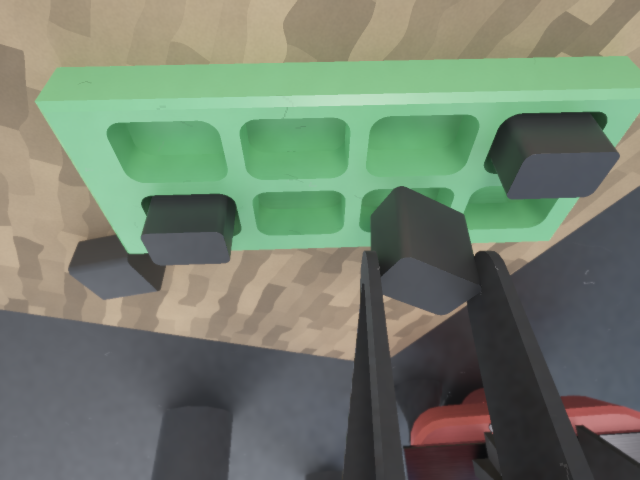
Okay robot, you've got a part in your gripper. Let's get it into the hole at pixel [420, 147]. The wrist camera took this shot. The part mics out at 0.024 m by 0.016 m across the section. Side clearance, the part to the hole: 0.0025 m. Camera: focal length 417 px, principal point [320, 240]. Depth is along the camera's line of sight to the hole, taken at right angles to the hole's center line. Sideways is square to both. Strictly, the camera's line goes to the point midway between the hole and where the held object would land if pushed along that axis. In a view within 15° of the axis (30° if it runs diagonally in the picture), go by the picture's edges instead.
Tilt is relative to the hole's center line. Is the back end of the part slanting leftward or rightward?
It slants leftward.
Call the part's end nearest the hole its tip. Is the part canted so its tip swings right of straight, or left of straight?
Right
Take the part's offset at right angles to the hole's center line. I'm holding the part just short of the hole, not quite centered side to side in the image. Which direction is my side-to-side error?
Leftward.
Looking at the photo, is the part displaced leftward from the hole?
Yes
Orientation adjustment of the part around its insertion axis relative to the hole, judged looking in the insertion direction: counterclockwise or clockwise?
counterclockwise
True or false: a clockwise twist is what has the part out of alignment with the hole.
True
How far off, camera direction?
15.1 mm too far from the camera.
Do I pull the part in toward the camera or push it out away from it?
Pull it in toward the camera, 15.1 mm.
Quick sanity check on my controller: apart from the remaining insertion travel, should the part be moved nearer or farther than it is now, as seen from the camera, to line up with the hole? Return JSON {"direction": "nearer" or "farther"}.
{"direction": "nearer"}
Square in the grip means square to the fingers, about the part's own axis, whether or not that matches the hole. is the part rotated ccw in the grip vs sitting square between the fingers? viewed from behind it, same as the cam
no
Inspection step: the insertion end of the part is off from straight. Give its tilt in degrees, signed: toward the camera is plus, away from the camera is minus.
-5.9°
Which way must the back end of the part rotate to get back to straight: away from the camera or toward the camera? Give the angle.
Away from the camera, 5.9°
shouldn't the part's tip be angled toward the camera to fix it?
yes
